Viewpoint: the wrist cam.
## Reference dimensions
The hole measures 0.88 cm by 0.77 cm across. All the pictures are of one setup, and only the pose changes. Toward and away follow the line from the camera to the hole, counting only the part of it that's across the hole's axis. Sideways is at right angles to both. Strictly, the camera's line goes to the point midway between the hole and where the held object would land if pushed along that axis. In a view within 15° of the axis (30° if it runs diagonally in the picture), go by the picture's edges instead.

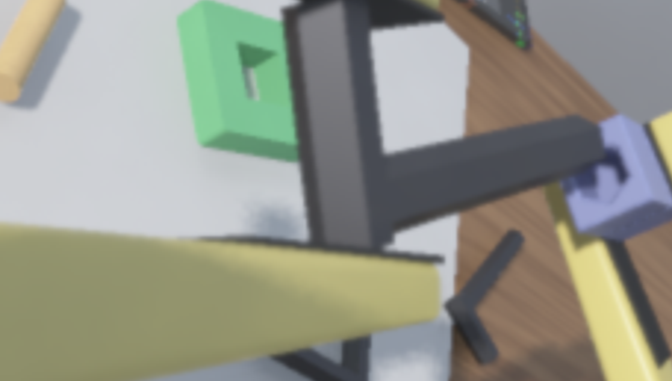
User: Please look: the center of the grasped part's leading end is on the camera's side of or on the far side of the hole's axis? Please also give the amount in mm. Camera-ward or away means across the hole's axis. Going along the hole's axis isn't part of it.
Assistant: 2.8 mm to the far side
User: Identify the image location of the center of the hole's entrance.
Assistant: [598, 172]
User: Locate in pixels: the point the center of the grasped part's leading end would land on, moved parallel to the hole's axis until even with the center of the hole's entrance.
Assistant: [589, 146]
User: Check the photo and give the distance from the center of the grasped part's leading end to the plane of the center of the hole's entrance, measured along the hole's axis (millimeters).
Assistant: 3.8

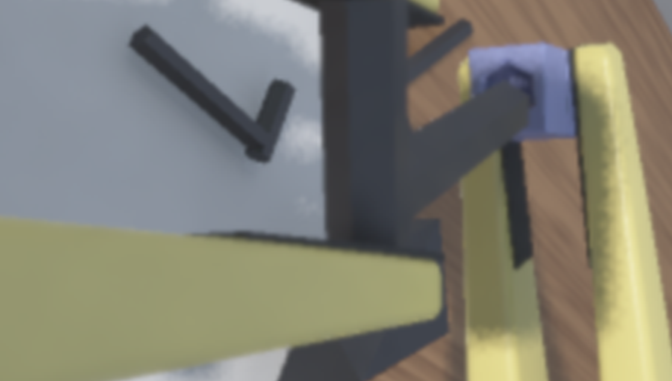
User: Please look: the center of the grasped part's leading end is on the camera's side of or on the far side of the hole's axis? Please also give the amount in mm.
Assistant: 2.4 mm to the camera's side
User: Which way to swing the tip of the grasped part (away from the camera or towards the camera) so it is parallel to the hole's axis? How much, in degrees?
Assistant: 8° towards
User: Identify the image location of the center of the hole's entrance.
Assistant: [507, 90]
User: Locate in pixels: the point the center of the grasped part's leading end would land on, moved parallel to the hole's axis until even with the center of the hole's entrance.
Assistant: [519, 110]
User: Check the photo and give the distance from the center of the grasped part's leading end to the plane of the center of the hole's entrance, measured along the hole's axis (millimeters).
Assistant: 6.5

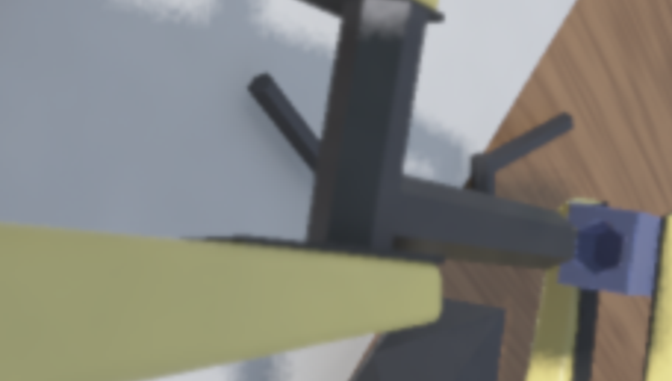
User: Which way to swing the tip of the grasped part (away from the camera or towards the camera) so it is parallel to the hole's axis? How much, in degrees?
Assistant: 0°
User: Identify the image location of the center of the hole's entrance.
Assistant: [597, 247]
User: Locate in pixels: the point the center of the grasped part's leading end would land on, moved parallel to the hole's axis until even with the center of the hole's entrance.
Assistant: [597, 248]
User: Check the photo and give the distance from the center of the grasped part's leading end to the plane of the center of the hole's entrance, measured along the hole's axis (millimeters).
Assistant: 21.2

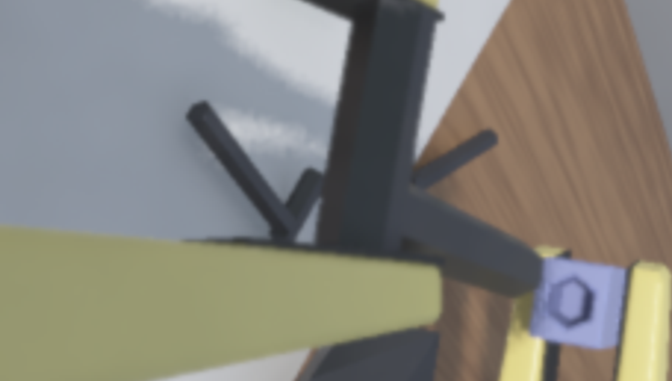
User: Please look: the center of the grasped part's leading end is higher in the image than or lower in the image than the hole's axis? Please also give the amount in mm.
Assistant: 4.8 mm higher
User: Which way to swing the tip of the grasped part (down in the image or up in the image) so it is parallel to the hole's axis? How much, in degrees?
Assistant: 5° up
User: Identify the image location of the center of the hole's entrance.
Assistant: [569, 302]
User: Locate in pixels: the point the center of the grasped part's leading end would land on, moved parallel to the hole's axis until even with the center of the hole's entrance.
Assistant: [558, 273]
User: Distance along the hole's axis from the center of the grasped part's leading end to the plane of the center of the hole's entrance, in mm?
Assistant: Hard to tell from nearly end-on: about 16 to 36 mm. A look from the side would settle it.
